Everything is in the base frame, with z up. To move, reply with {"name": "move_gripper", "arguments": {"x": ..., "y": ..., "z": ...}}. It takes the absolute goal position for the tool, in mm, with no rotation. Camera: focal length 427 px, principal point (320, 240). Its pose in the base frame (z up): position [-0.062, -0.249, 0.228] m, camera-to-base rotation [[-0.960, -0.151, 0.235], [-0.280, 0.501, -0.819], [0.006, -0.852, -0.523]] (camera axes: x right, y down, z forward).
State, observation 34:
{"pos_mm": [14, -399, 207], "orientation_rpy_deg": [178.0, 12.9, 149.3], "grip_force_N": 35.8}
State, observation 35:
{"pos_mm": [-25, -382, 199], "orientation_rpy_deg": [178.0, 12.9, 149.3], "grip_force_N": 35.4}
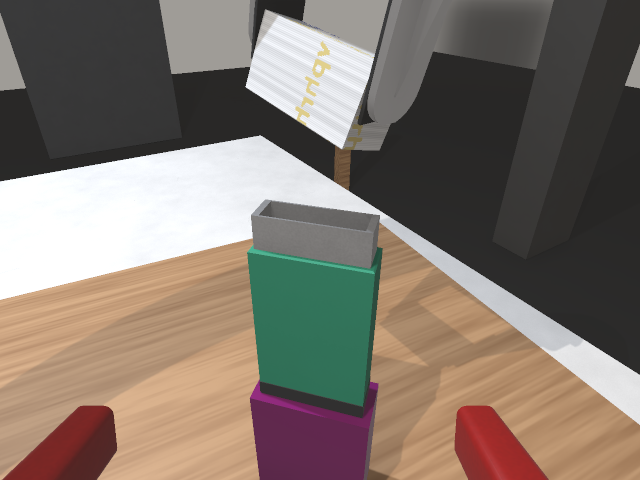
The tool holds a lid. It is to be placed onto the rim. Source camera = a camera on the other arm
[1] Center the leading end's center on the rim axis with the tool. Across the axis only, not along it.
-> {"name": "move_gripper", "arguments": {"x": -29, "y": -375, "z": 199}}

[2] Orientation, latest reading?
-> [178.0, 12.9, 149.3]

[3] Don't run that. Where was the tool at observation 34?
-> [14, -399, 207]

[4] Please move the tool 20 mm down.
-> {"name": "move_gripper", "arguments": {"x": -25, "y": -382, "z": 179}}
